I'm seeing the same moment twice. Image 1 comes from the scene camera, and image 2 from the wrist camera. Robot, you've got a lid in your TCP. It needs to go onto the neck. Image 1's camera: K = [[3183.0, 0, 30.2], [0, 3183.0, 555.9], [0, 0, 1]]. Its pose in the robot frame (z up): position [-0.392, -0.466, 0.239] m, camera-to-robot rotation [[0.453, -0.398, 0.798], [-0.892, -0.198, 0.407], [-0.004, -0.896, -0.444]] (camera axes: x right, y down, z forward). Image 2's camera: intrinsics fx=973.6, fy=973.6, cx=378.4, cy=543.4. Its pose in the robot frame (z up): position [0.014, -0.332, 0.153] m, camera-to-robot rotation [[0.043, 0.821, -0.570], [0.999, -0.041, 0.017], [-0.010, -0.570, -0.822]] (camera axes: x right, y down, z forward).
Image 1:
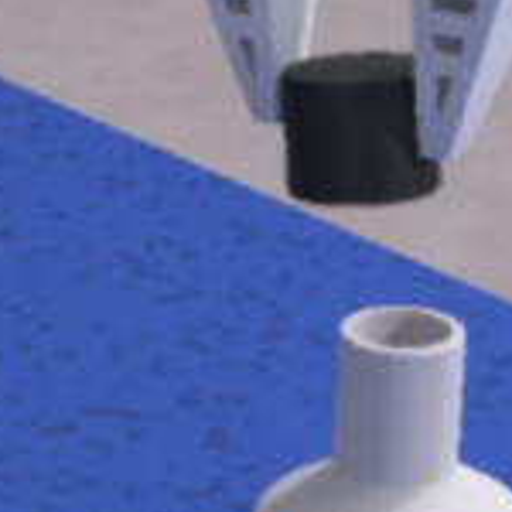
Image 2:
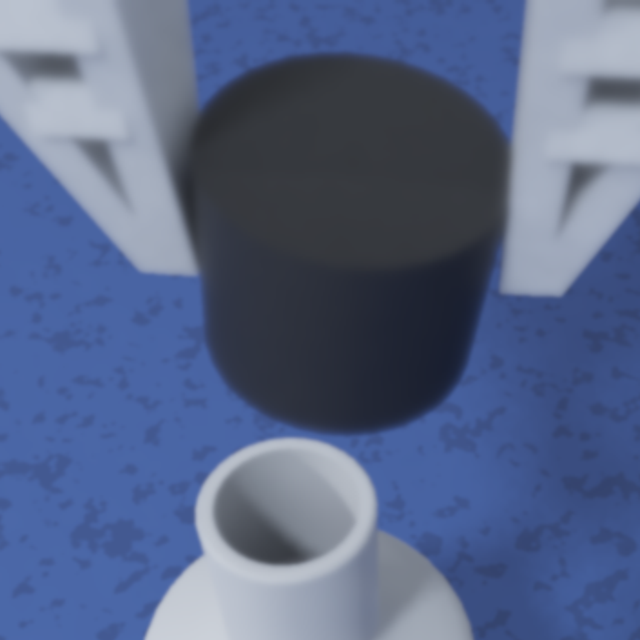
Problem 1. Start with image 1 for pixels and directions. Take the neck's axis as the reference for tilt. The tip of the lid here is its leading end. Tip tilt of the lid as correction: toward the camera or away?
As correction, the tip should be tilted 6° away from the camera.
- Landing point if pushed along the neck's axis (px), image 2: [348, 487]
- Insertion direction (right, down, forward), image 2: [0.01, 0.57, 0.82]
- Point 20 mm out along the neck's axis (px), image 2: [261, 332]
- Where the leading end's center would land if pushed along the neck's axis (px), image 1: [357, 326]
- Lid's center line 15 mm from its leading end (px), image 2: [355, 156]
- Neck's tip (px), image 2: [286, 504]
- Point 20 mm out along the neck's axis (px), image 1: [409, 179]
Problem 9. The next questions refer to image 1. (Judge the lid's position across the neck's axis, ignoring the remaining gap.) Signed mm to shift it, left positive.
-5.6 mm
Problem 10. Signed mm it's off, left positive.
5.6 mm
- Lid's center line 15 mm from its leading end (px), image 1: [360, 69]
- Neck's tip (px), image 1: [402, 328]
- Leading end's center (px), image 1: [363, 189]
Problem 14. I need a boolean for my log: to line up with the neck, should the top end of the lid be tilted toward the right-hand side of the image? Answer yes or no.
yes
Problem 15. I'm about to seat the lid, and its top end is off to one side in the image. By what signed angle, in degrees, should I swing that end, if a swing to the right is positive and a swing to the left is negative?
4°
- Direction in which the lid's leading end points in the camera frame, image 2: [-0.10, 0.51, 0.86]
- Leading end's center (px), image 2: [339, 331]
